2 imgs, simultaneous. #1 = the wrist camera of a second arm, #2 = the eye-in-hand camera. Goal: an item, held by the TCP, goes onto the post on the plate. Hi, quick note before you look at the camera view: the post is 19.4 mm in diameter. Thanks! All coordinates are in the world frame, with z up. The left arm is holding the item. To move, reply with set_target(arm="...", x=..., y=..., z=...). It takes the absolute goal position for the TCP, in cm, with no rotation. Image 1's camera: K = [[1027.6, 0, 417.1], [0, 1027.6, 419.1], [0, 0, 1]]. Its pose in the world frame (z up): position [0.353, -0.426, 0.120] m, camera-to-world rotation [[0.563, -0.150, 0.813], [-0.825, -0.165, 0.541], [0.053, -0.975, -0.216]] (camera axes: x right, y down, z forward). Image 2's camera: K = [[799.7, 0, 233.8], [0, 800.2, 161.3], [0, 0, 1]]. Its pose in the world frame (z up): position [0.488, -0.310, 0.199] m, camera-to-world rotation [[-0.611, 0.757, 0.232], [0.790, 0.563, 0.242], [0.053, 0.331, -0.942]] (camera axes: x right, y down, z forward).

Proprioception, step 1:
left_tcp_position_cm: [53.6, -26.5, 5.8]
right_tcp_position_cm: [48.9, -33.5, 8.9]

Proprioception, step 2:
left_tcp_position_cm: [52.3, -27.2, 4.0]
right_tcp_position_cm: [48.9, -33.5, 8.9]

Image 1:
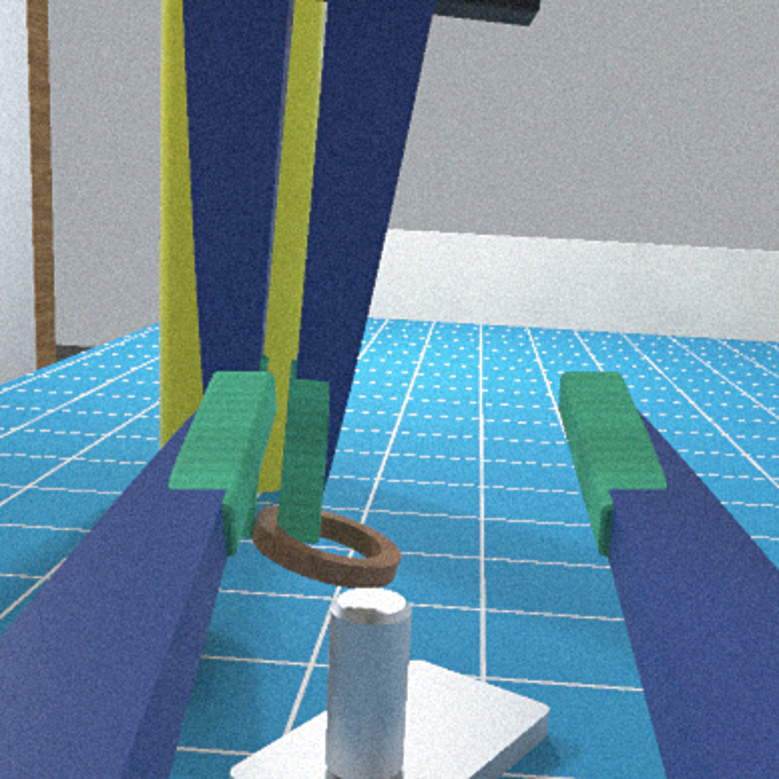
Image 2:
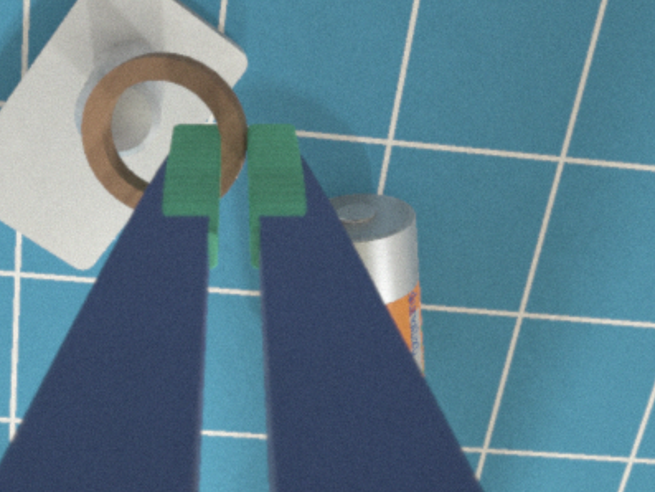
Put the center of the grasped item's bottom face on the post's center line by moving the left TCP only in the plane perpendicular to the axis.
set_target(arm="left", x=53.0, y=-28.1, z=4.0)
